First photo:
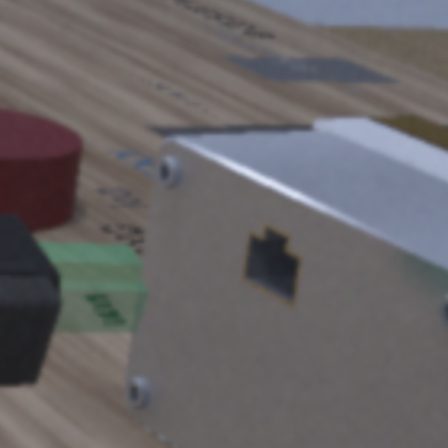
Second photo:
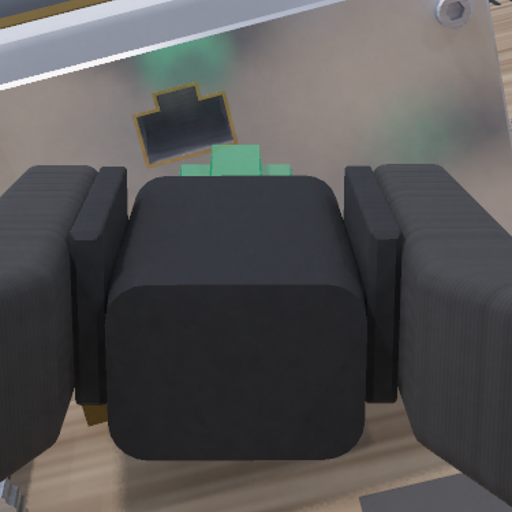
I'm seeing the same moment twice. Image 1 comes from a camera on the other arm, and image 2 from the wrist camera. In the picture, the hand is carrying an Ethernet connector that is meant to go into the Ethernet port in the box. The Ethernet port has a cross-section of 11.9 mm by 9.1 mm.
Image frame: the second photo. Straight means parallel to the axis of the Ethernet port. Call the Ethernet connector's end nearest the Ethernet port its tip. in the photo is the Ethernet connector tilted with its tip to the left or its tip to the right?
right

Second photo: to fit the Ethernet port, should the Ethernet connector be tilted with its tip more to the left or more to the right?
left

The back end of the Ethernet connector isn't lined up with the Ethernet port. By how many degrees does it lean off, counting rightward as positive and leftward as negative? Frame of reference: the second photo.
-6.1°

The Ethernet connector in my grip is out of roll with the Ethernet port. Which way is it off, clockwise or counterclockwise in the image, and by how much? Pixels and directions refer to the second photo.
Clockwise, by 13.5°.

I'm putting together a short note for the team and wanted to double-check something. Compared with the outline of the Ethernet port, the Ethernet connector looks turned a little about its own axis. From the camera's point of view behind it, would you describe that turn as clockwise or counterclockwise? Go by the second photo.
Clockwise

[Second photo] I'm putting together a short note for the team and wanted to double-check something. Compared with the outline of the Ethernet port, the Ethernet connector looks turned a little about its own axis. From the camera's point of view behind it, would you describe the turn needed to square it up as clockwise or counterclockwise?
Counterclockwise

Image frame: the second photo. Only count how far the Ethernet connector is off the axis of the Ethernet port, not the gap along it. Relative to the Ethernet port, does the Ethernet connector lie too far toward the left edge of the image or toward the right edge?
It lies too far toward the right edge.

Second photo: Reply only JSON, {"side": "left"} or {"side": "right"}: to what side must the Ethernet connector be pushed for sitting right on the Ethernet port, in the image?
{"side": "left"}

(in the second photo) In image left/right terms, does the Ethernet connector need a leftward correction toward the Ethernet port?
Yes

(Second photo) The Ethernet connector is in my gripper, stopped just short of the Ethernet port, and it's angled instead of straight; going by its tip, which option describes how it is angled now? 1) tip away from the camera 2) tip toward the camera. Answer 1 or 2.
1
